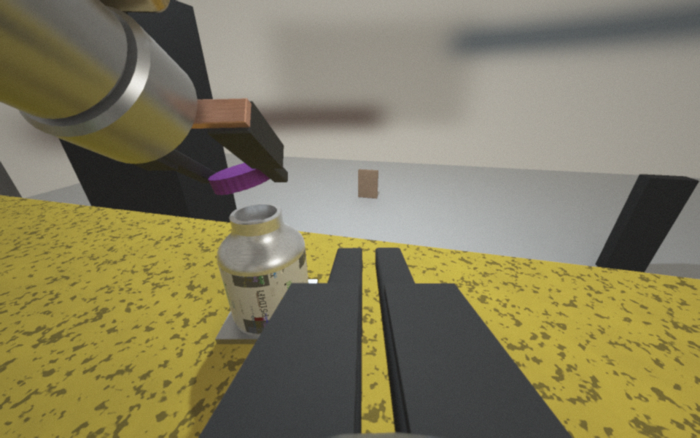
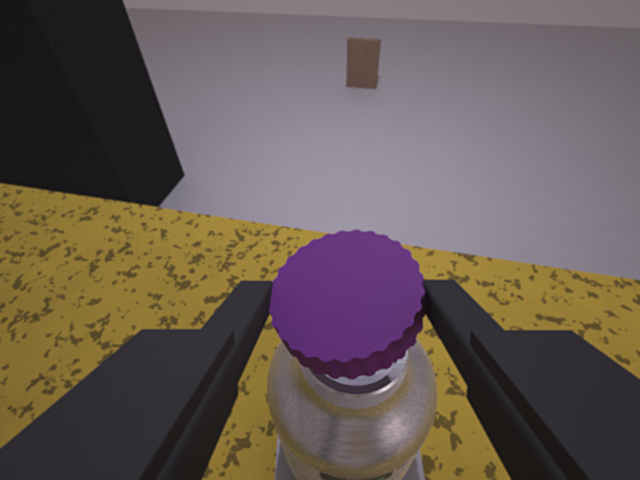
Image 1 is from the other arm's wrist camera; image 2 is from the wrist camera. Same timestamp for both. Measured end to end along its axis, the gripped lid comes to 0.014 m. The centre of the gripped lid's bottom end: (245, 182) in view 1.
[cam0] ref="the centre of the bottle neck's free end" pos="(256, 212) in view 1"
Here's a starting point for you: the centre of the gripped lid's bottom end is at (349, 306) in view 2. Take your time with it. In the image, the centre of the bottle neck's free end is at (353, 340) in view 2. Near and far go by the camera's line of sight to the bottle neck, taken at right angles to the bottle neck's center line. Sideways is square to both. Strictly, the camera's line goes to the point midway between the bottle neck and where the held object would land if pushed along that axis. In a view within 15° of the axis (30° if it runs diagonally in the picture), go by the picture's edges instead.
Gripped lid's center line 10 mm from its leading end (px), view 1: (241, 172)
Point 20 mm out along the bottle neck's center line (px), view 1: (252, 194)
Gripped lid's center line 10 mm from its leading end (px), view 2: (344, 292)
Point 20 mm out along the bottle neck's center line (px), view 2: (355, 316)
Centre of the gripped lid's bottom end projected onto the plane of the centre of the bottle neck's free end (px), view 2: (347, 348)
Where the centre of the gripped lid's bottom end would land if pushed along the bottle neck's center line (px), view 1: (251, 213)
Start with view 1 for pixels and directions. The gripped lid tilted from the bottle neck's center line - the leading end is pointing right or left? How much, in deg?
11° right
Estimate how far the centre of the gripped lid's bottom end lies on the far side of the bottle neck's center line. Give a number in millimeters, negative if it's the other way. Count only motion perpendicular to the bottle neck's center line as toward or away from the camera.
-2
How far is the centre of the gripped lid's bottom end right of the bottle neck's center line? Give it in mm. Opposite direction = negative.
-4
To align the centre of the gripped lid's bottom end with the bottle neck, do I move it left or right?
Right
